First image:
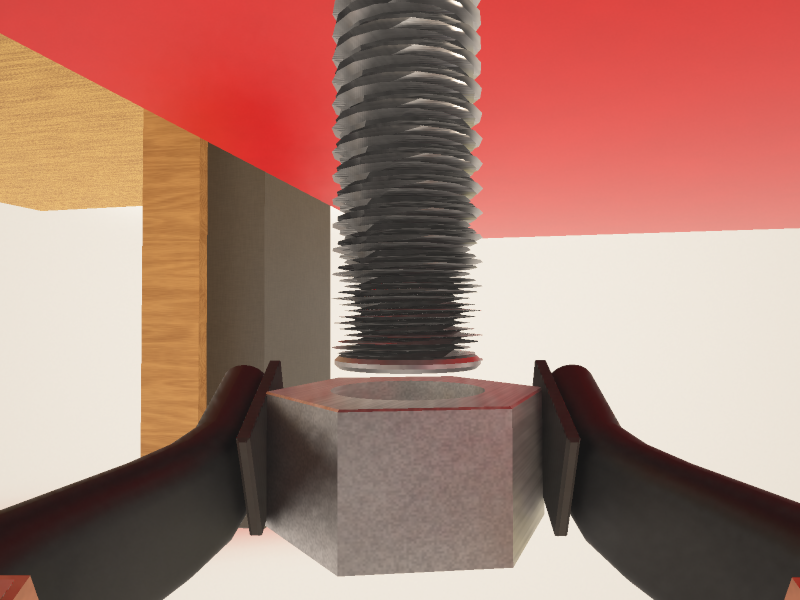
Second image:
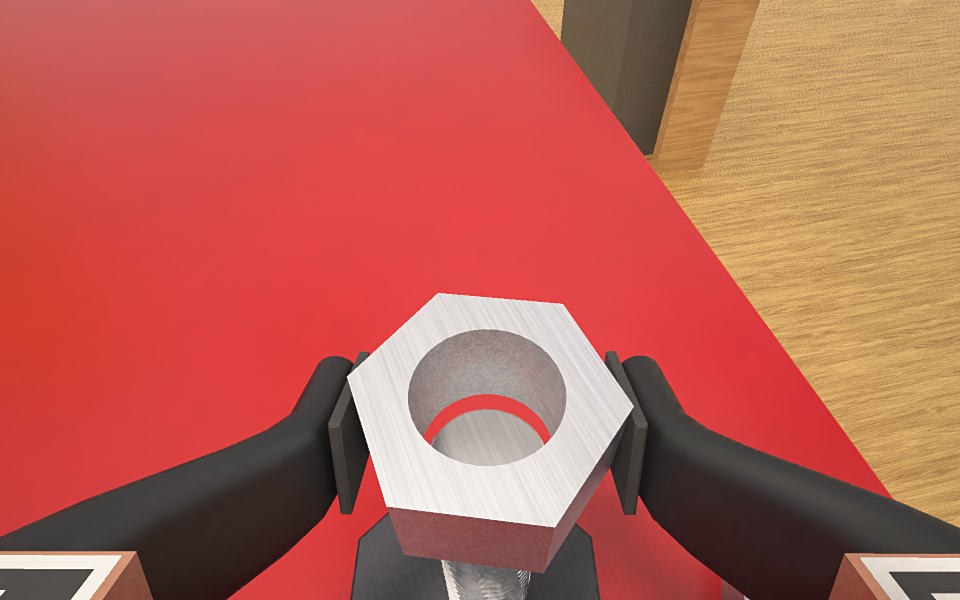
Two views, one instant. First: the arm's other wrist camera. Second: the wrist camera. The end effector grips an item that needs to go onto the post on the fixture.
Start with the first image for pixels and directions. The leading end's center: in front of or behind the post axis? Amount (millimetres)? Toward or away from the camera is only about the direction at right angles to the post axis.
0.2 mm behind

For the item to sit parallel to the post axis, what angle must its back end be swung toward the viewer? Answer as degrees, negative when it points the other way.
0
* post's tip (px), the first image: (407, 367)
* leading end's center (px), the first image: (407, 389)
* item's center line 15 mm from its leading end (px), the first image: (408, 484)
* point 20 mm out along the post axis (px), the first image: (407, 494)
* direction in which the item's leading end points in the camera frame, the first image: [0.00, -1.00, 0.03]
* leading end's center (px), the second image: (487, 451)
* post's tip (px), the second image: (487, 461)
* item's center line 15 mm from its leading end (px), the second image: (487, 409)
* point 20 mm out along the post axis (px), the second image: (487, 405)
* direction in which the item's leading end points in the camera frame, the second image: [0.01, 0.67, 0.74]
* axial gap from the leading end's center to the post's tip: 3.5 mm
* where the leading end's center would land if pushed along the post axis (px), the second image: (487, 460)
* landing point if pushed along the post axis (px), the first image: (407, 366)

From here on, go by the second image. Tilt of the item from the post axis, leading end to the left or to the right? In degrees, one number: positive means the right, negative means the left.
0
